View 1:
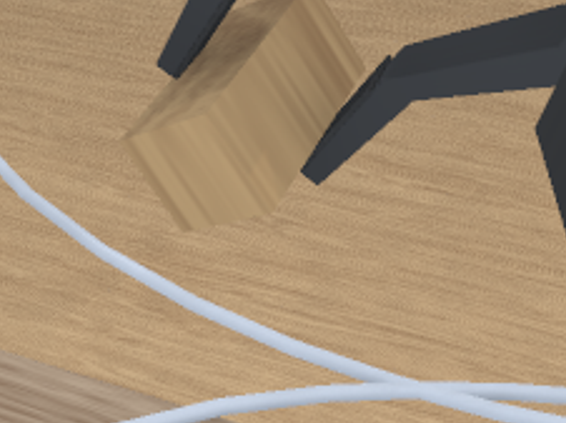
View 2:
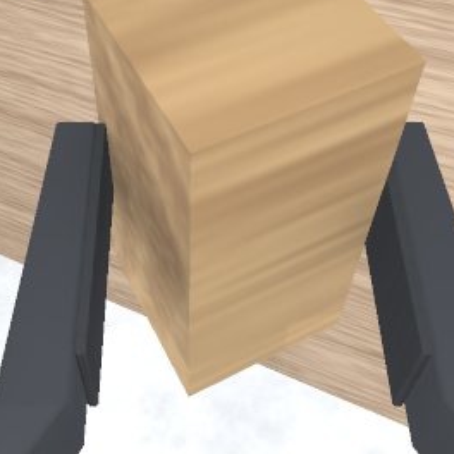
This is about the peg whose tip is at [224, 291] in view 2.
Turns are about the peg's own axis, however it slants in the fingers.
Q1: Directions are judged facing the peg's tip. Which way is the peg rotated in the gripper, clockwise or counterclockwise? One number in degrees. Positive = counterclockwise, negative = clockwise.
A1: -27
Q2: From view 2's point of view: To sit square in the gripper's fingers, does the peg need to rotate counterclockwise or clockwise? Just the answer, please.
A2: Clockwise
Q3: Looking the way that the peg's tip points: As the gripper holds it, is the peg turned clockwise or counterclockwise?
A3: Counterclockwise
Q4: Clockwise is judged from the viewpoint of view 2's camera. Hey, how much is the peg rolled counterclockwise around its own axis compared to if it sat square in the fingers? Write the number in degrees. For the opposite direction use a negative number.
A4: 27
